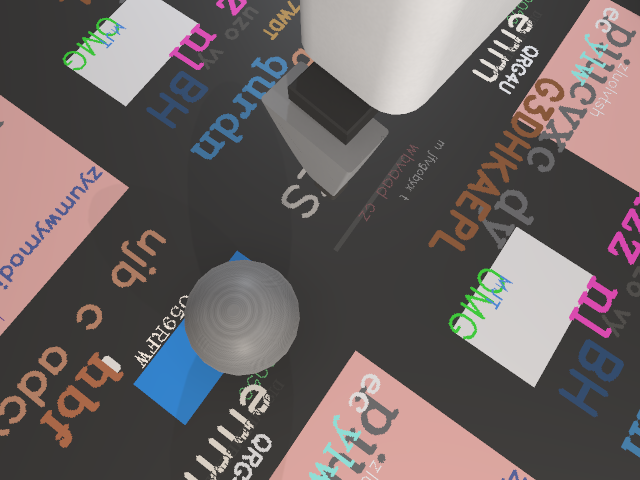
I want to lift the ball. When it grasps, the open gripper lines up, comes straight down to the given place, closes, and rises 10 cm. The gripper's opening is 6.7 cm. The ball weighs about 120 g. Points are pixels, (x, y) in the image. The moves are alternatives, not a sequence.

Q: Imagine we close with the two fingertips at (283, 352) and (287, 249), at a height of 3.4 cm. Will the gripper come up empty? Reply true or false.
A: true

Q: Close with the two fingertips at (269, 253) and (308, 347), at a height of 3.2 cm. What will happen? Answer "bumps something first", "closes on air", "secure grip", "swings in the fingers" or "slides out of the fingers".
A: slides out of the fingers
